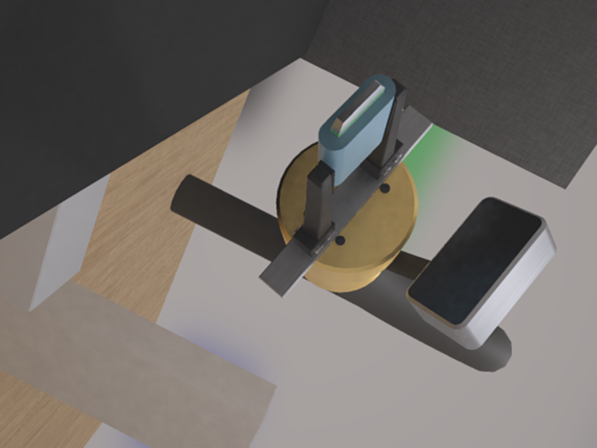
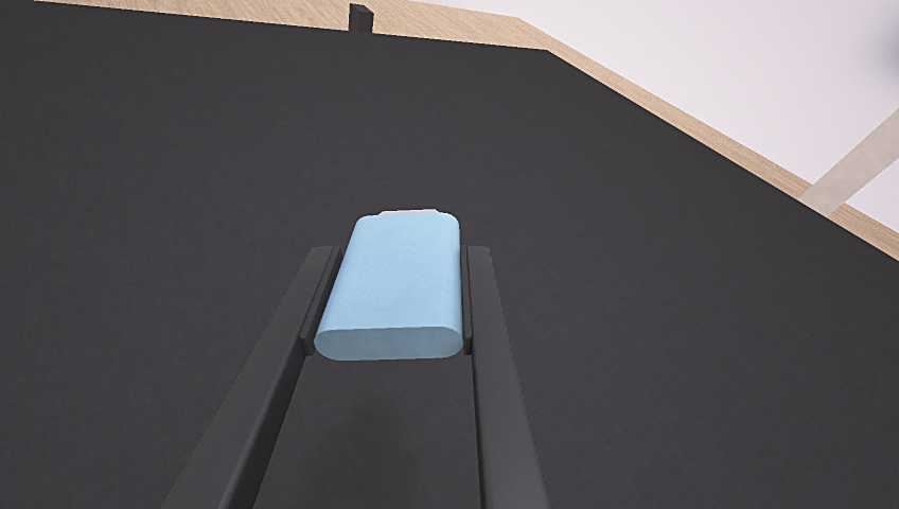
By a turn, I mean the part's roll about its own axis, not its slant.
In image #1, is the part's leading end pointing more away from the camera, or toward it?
Toward
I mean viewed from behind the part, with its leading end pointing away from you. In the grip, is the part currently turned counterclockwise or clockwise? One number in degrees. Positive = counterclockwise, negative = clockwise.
3.0
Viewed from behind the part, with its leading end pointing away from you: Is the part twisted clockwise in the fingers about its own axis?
No
